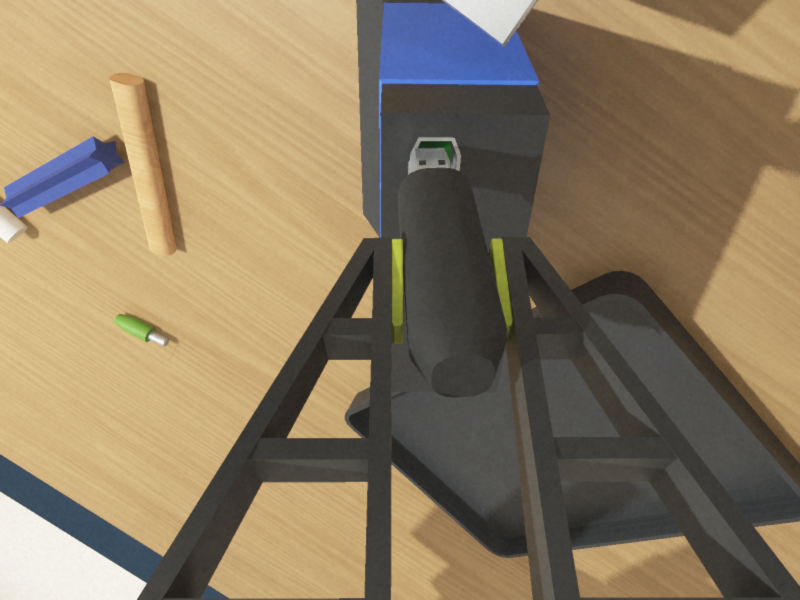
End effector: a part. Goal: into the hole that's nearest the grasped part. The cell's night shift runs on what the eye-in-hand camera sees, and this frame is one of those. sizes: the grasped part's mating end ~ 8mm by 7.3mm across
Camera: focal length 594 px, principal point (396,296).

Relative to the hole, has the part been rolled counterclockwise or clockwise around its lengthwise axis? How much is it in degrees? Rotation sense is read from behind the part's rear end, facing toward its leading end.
Counterclockwise, 1 degree
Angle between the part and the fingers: 15 degrees
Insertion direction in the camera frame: [0.00, -0.66, 0.75]
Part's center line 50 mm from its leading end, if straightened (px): (444,355)
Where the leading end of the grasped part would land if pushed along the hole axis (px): (428,159)
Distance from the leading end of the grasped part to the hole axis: 1.3 mm
